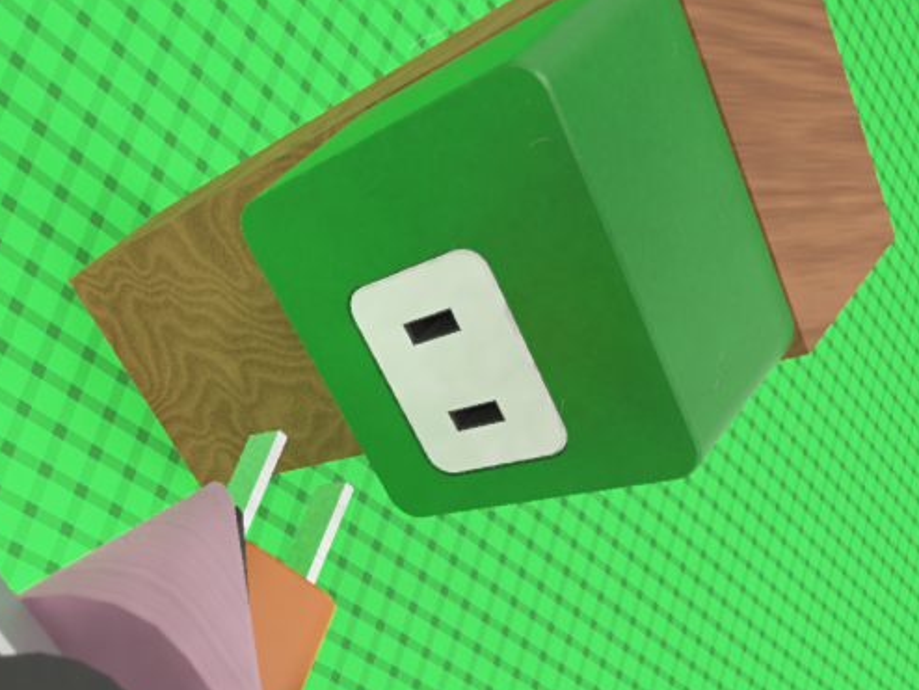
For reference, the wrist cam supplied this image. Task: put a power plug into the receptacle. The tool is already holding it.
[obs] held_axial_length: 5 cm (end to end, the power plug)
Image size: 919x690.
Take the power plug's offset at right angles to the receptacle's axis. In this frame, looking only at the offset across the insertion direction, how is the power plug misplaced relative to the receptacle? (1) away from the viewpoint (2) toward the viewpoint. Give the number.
1
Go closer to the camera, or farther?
Closer.
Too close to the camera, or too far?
Too far.
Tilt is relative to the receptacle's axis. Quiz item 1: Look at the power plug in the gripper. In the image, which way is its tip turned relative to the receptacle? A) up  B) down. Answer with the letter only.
A
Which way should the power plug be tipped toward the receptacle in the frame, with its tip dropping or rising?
dropping
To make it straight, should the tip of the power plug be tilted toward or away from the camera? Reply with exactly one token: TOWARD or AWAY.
AWAY
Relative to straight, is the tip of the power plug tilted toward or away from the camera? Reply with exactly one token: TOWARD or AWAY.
TOWARD
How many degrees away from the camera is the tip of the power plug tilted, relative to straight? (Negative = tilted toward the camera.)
-14°
